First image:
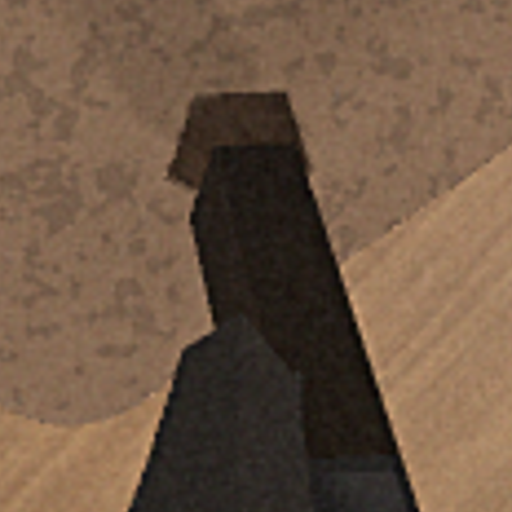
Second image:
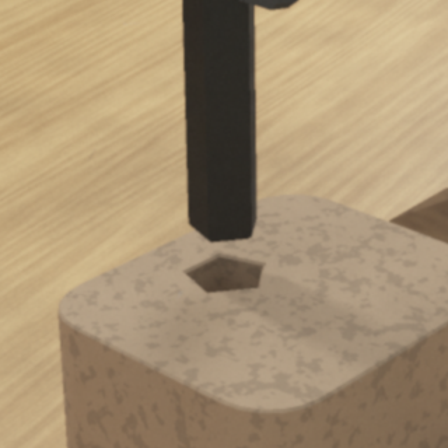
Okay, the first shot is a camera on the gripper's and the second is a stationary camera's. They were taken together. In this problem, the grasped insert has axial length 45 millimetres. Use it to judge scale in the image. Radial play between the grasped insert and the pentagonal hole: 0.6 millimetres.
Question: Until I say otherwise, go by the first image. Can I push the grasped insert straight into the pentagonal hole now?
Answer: Yes. It's lined up and straight, so slide it straight in.

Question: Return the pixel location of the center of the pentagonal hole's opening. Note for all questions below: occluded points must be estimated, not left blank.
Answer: (240, 151)

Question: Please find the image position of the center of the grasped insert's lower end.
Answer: (253, 191)

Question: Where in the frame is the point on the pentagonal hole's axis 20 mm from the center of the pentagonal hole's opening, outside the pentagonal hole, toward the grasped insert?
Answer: (275, 272)

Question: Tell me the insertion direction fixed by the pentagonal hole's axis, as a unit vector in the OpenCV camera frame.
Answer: [-0.16, -0.40, 0.90]

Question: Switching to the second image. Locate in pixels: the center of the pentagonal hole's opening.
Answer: (226, 273)

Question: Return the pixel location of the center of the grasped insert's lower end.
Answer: (224, 229)

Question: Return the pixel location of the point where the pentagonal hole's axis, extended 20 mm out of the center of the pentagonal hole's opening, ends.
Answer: (223, 145)

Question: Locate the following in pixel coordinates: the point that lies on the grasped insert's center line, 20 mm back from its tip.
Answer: (222, 99)

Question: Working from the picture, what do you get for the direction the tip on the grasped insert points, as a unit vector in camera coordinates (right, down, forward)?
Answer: [0.03, 0.92, 0.40]

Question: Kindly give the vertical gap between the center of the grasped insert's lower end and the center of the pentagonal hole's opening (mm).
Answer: 7

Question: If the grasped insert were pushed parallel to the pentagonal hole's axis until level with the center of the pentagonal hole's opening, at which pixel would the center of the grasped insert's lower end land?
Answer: (225, 273)

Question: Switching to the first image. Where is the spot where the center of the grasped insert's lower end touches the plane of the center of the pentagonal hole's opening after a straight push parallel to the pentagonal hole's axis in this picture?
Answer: (242, 151)
